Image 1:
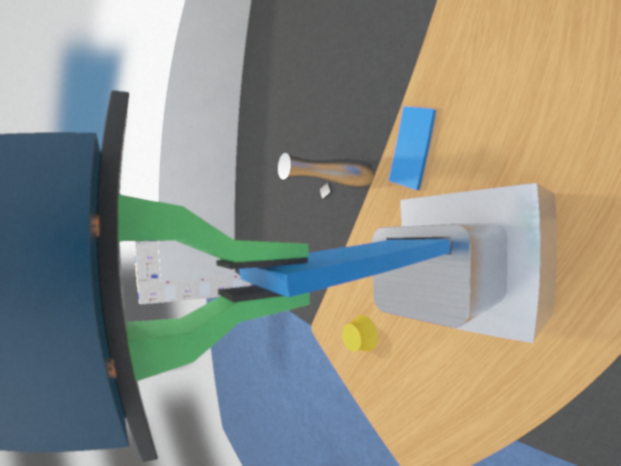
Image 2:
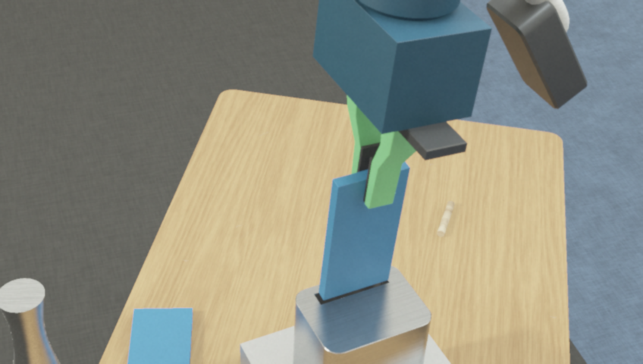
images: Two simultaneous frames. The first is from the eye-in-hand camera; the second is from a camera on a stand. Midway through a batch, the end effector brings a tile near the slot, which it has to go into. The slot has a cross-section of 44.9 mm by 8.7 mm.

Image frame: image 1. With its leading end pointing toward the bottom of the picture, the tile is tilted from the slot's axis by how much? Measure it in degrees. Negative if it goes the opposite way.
-3.9
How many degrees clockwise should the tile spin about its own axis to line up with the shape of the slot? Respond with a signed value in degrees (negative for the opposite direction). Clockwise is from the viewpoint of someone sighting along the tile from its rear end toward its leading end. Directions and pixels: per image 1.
0.0
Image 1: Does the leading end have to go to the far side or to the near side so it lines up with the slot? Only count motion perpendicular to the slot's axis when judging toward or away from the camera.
Far side
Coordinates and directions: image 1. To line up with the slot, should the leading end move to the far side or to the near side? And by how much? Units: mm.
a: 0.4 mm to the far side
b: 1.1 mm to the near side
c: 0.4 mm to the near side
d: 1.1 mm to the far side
d
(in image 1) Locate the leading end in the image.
(415, 245)
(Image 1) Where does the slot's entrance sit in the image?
(416, 245)
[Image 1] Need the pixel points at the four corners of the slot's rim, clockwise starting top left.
(386, 238), (450, 237), (451, 254), (386, 252)
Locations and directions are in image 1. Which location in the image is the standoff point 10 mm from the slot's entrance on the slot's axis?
(404, 246)
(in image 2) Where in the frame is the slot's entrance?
(352, 288)
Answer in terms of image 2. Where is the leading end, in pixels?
(353, 286)
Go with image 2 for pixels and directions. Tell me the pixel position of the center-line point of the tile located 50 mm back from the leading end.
(363, 226)
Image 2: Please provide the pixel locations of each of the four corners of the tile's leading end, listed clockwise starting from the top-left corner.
(318, 292), (383, 272), (388, 280), (323, 300)
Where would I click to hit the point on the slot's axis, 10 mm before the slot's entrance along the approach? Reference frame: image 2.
(353, 276)
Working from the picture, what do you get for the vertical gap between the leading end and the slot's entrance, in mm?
1.5 mm
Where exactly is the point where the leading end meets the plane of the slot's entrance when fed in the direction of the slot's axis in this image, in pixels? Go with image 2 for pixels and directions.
(353, 287)
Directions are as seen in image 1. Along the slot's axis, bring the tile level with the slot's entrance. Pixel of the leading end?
(417, 245)
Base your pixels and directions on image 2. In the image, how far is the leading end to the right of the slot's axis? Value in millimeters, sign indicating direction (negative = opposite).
1.0
